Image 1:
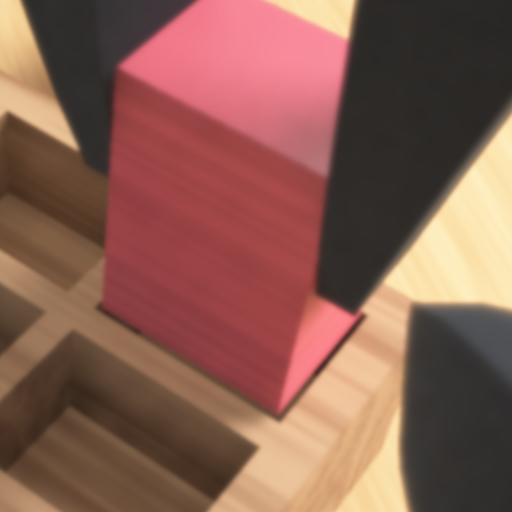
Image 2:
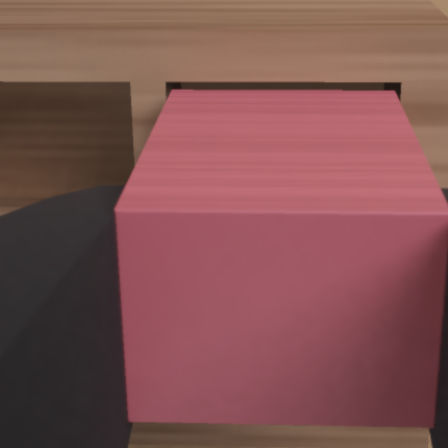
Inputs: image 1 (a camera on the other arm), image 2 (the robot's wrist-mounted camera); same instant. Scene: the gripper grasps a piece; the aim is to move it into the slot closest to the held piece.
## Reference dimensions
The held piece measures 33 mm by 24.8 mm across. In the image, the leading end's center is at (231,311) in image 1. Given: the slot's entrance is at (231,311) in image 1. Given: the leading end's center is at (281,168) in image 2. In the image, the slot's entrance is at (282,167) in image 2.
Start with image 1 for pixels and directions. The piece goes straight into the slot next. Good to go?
Yes. It's lined up and straight, so slide it straight in.

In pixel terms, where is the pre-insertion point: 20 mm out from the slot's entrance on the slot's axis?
(248,226)

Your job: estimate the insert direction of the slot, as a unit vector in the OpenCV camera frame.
[-0.06, 0.63, 0.77]

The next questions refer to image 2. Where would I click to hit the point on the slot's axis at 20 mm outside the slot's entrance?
(282,216)

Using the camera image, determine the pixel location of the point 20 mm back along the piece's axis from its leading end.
(281,218)

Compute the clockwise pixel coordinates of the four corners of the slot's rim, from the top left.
(165,81), (401,82), (392,248), (171,246)

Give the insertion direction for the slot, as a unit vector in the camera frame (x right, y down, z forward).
[0.04, -0.35, 0.94]

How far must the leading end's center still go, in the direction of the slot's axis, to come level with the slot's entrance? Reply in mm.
0.3 mm

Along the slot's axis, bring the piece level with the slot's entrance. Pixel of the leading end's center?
(281,168)

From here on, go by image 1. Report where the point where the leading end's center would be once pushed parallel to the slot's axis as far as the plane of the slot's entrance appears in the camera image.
(231,312)
